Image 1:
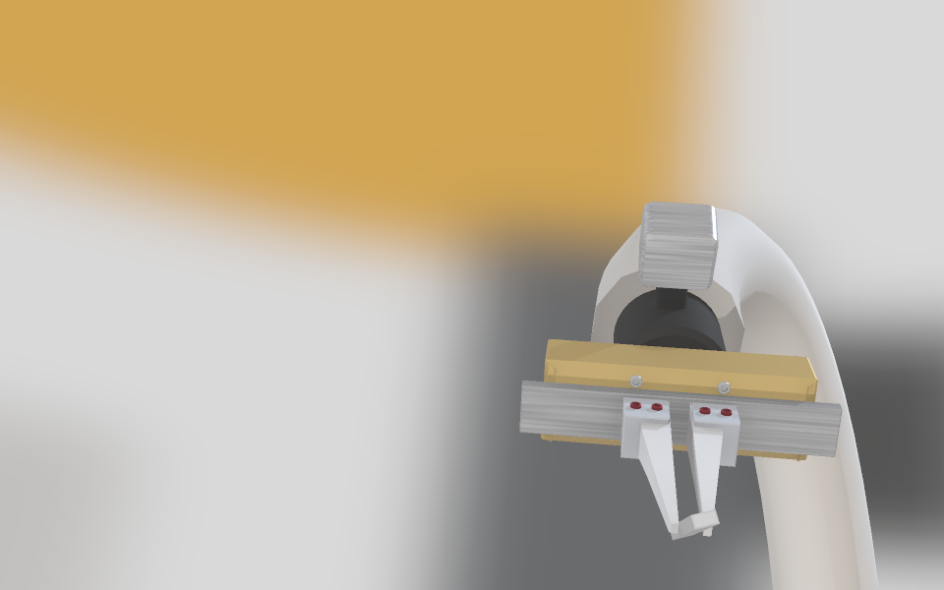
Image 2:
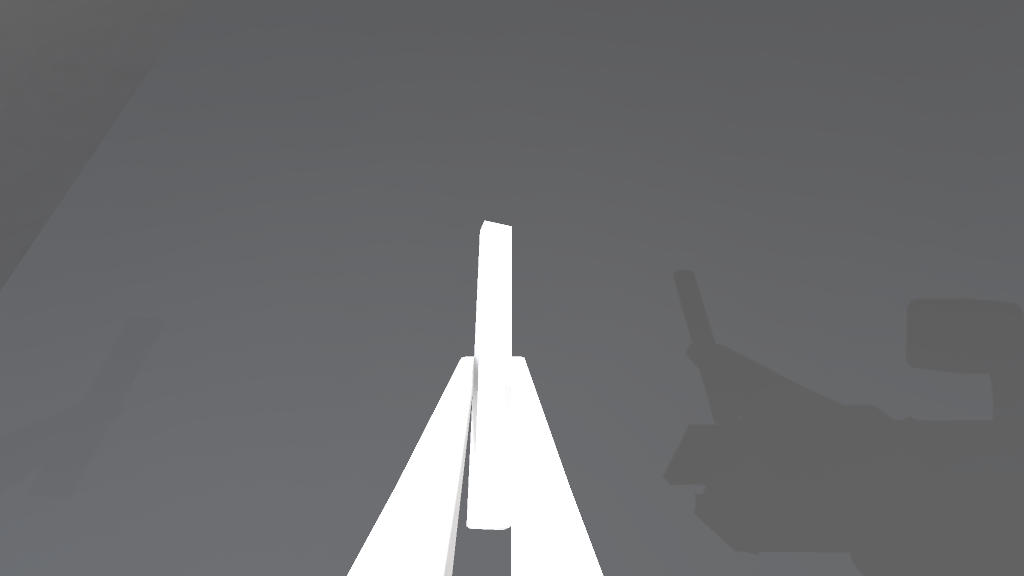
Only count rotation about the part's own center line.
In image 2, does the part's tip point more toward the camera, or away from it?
Away
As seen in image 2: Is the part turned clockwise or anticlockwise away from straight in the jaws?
Clockwise
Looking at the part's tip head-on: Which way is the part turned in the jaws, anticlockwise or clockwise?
Anticlockwise
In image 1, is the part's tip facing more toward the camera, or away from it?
Toward
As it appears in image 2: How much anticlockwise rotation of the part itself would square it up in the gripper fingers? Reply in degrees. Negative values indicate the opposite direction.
19
